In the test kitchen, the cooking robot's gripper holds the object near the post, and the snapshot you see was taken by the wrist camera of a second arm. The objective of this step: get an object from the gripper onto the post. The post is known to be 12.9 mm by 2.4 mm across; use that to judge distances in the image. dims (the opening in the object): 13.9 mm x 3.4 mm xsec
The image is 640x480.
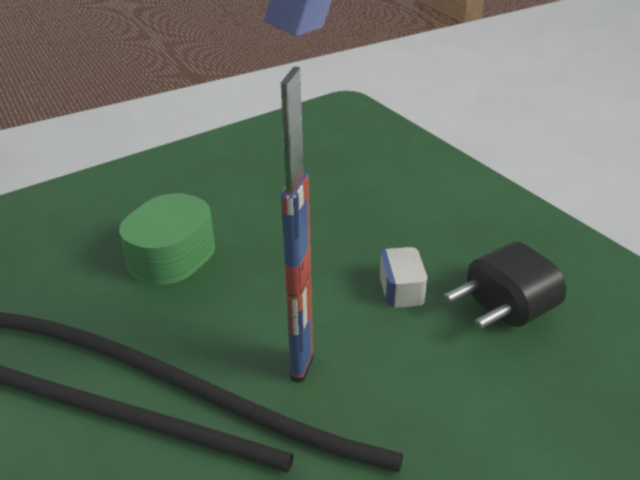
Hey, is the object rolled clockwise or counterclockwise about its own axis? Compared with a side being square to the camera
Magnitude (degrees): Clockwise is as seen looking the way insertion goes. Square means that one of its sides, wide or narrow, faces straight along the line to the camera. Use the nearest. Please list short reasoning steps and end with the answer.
Across its lower end, its midline runs from (277, 17) to (310, 32)
Square to the camera, that would run from (276, 18) to (311, 30)
So it's rolled about 19° clockwise
Final answer: 19° clockwise
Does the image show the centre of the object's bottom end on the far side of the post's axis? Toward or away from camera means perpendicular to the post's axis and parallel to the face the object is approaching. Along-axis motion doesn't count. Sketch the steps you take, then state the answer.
Lower end at (293, 24), post at (290, 75)
Gap along the axis ≈ 13.8 mm
Pushed straight on, it lands at (295, 69)
Its miss has a component of 5.3 px away from the camera
Scale that way ≈ 1.37 px/mm
Offset = 5.3 / 1.37 = 3.9 mm
Final answer: yes
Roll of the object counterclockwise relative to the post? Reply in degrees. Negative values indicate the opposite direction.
-6
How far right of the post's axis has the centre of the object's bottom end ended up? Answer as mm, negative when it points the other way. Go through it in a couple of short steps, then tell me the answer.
Lower end at (293, 24), post at (290, 75)
Gap along the axis ≈ 13.8 mm
Pushed straight on, it lands at (295, 69)
Its miss has a component of 5.1 px right
Scale that way ≈ 3.33 px/mm
Offset = 5.1 / 3.33 = 1.5 mm
Final answer: 1.5
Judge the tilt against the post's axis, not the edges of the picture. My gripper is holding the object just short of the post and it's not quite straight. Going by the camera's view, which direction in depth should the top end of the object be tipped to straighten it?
Toward the camera
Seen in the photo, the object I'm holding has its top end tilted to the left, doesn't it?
No
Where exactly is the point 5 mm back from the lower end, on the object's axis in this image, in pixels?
(299, 7)
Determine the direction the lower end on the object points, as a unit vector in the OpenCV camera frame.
[-0.32, 0.81, 0.48]
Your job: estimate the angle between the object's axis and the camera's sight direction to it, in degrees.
77
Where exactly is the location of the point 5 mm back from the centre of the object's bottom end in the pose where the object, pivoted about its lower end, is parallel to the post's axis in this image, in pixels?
(293, 7)
